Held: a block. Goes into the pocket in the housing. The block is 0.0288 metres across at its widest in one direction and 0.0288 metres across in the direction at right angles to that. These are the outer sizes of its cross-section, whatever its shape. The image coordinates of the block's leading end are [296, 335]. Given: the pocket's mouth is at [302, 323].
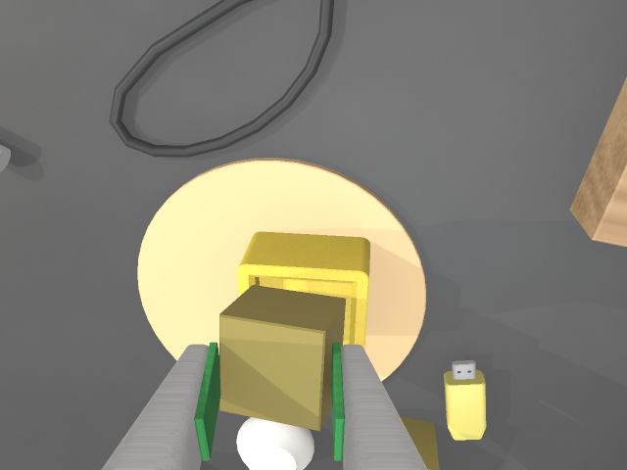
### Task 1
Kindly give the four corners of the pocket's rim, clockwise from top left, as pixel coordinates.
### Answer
[253, 279], [351, 286], [347, 364], [257, 357]

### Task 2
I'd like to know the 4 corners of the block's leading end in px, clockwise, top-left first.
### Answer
[254, 286], [344, 299], [338, 384], [253, 368]

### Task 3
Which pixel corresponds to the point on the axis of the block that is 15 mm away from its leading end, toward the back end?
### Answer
[281, 357]

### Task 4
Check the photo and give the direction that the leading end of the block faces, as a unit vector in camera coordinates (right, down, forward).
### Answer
[0.27, -0.26, 0.93]

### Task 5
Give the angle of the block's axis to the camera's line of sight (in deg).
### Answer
30

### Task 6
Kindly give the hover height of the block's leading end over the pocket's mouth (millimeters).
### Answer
7

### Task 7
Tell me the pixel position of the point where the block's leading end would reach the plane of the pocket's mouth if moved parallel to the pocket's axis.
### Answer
[299, 321]

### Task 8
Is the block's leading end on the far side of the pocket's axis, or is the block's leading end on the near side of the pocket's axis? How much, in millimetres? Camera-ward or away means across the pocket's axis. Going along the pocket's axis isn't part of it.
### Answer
0 mm

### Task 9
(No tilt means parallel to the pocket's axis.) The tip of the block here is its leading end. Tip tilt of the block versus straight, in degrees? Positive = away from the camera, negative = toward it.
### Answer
+10°

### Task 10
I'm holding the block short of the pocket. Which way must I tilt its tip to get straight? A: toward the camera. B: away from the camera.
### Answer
A
